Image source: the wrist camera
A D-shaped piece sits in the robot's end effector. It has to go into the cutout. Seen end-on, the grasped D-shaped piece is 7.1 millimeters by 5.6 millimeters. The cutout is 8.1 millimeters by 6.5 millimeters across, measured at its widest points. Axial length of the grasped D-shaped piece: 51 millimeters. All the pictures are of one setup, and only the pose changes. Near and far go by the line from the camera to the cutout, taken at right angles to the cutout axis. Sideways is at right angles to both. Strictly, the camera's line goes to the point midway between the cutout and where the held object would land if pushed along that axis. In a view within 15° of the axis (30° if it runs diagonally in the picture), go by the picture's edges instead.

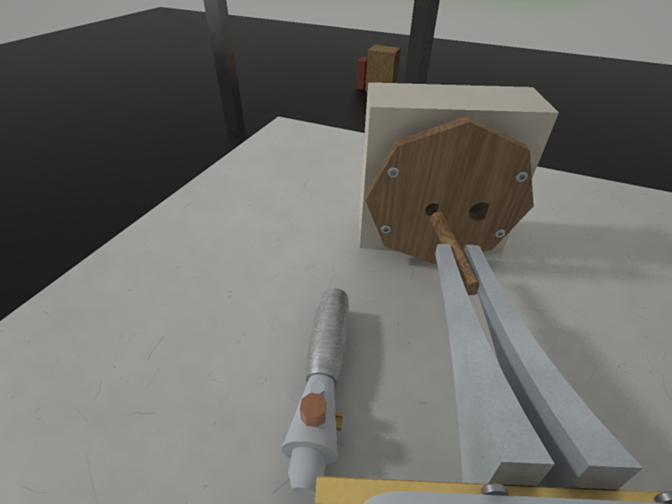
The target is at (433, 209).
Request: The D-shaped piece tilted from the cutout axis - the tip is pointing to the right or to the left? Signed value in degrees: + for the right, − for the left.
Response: -7

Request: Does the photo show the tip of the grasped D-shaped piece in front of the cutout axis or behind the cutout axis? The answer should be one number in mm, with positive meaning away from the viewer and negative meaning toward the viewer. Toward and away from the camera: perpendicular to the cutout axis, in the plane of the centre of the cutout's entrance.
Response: -2

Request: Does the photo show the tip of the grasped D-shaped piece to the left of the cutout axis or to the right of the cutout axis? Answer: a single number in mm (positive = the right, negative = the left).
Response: +1
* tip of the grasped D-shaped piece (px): (437, 217)
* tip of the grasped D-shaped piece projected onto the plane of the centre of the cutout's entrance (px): (434, 206)

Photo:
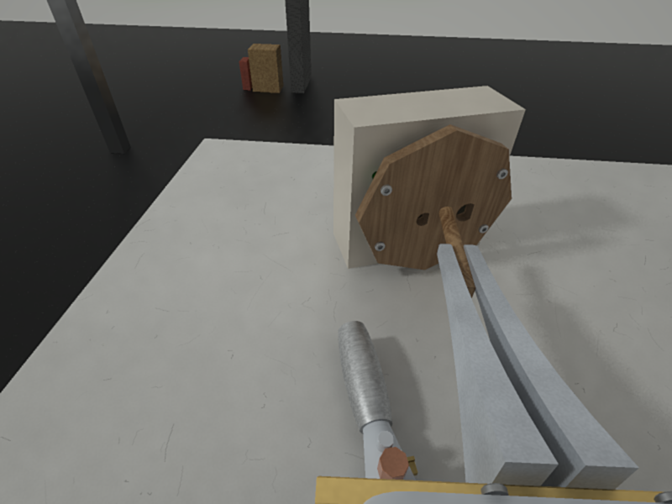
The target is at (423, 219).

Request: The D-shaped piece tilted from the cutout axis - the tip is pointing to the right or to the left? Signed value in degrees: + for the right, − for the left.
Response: +15

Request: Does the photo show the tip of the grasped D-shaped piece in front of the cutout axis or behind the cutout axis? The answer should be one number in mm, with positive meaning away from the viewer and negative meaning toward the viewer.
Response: -2

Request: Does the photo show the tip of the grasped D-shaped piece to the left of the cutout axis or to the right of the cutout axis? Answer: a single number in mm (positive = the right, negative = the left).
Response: +11
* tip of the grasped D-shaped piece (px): (446, 212)
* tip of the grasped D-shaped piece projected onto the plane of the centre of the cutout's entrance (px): (439, 203)

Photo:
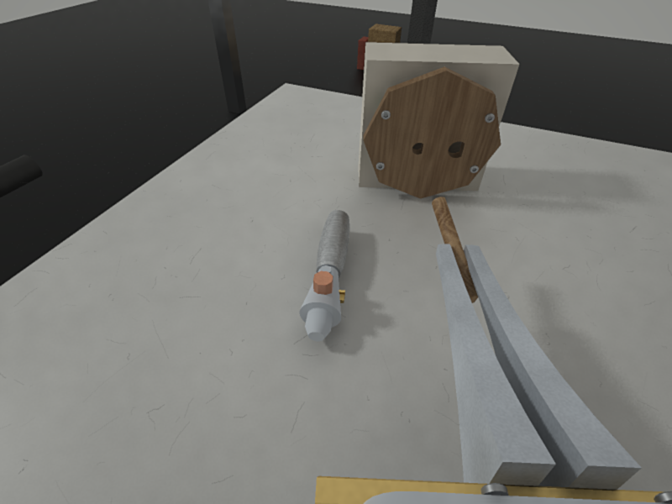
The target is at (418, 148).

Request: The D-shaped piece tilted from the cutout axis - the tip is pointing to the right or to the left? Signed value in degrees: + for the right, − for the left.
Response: -3

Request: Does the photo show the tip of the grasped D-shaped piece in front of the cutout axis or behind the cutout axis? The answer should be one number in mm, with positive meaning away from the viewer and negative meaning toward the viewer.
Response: -10

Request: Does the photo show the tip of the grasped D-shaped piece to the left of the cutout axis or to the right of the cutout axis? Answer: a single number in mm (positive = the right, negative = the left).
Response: +4
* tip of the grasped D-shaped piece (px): (439, 201)
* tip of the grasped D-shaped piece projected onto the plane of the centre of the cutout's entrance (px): (420, 132)

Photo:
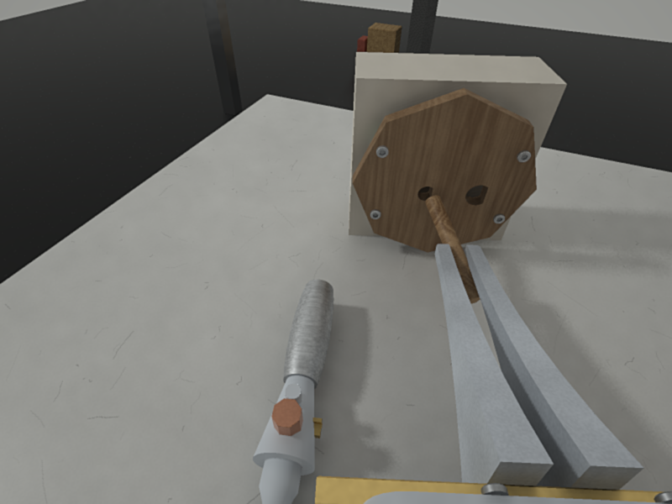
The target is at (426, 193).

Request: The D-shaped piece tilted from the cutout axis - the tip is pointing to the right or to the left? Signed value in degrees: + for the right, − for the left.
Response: -8

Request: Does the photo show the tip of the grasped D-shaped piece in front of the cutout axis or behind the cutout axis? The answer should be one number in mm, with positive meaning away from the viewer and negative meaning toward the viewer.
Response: +3

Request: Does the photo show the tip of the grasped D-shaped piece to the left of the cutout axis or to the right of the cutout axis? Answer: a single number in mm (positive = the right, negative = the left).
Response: +2
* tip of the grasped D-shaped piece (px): (432, 199)
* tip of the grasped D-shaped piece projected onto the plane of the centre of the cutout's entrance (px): (431, 196)

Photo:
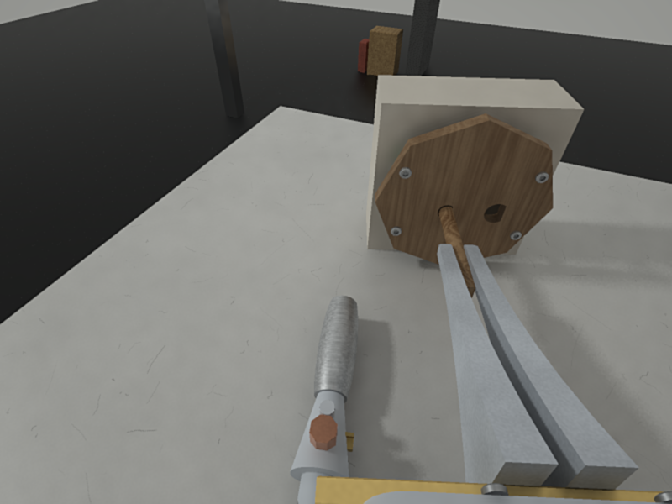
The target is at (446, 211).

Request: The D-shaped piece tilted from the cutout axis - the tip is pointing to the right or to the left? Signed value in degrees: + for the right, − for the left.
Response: 0

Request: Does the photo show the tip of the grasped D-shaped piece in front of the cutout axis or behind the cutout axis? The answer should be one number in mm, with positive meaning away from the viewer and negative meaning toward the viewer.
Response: 0

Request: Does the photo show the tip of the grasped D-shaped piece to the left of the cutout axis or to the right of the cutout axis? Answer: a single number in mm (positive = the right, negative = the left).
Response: 0
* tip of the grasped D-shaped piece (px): (446, 212)
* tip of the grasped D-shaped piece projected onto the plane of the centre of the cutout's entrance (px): (446, 211)

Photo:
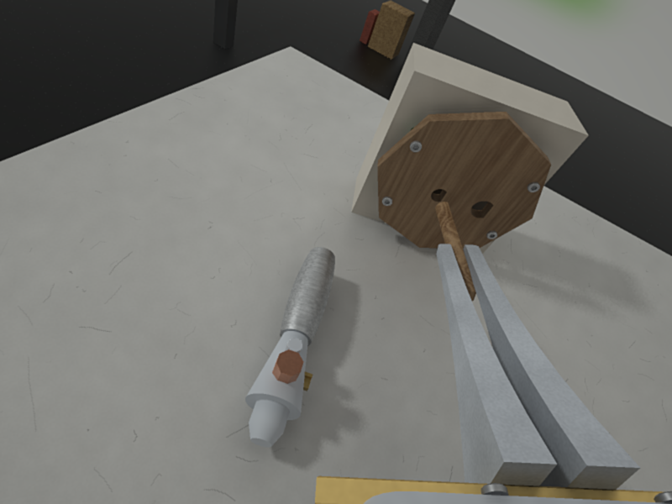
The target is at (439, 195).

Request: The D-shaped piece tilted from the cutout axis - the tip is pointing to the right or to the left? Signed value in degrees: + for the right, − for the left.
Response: -8

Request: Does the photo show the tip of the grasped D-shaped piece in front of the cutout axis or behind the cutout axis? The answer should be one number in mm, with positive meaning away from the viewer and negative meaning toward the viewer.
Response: -2

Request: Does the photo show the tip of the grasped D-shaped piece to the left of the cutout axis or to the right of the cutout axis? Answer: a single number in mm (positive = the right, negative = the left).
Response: +1
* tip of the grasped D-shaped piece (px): (442, 206)
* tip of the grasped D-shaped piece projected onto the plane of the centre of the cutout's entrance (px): (441, 192)

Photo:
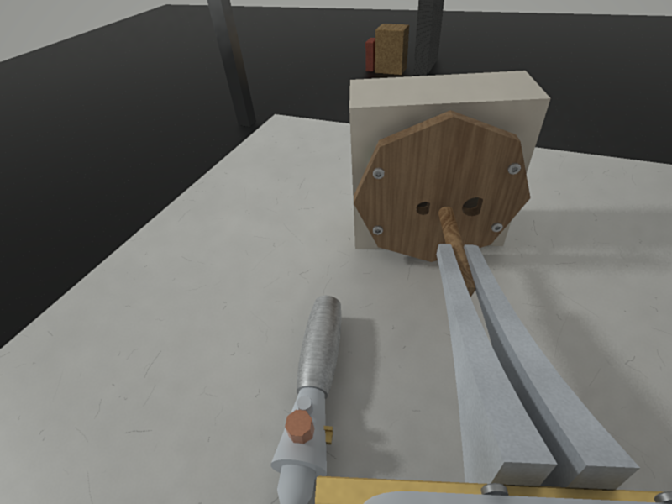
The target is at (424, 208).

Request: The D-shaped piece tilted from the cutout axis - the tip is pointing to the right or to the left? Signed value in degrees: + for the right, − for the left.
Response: 0

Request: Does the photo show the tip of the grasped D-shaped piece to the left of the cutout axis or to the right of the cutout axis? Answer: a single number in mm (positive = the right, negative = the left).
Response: +9
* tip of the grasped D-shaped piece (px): (445, 212)
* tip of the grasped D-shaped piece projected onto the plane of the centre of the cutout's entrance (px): (444, 207)

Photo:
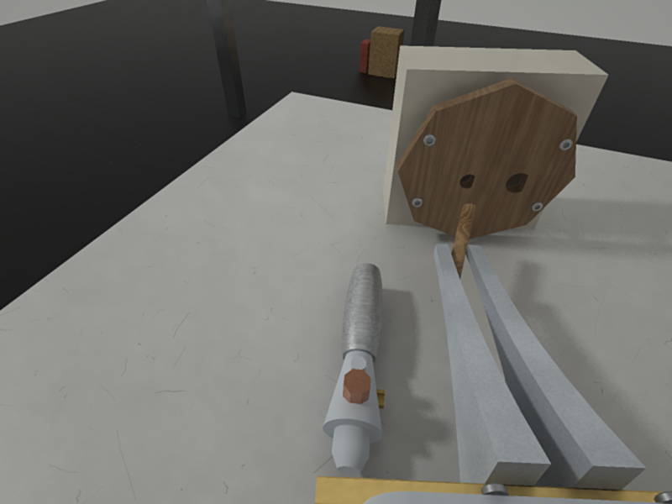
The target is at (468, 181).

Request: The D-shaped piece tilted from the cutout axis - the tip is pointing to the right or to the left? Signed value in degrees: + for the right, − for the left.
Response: +20

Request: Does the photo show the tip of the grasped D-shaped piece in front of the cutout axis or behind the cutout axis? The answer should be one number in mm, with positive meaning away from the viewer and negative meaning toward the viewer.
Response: +6

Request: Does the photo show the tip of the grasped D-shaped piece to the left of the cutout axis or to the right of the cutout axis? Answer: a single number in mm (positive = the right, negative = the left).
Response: -3
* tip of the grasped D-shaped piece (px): (470, 208)
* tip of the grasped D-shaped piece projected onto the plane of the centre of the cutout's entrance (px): (464, 193)
